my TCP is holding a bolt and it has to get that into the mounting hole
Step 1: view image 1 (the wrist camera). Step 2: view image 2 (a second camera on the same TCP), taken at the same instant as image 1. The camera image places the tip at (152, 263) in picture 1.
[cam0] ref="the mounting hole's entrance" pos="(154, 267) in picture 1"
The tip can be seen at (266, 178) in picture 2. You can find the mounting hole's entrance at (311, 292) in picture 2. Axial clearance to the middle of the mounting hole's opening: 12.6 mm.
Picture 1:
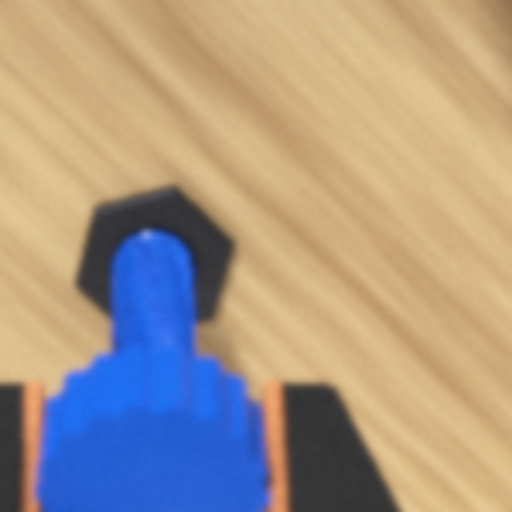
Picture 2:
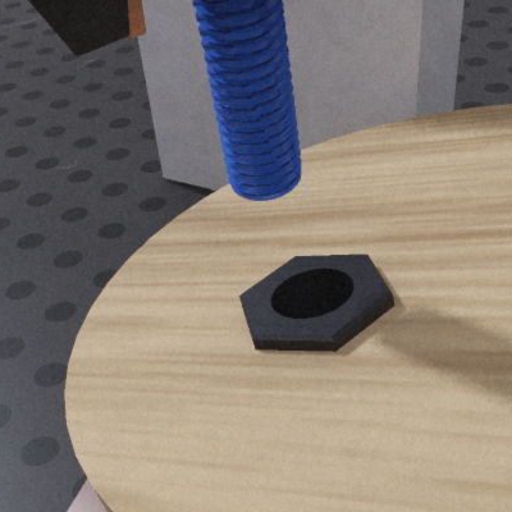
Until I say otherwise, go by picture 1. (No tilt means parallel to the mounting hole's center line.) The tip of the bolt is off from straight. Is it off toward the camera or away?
toward
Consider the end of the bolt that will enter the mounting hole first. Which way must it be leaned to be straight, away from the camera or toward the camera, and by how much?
Away from the camera, 14°
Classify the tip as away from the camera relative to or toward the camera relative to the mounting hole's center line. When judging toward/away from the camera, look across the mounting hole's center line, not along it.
toward
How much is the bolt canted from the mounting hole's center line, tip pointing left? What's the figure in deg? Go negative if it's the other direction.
0
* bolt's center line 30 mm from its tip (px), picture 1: (152, 463)
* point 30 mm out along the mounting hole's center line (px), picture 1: (154, 379)
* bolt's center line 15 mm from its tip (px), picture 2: (245, 46)
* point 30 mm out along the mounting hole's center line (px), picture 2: (243, 16)
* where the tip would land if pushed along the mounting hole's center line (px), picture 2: (291, 275)
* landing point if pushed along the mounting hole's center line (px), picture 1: (153, 224)
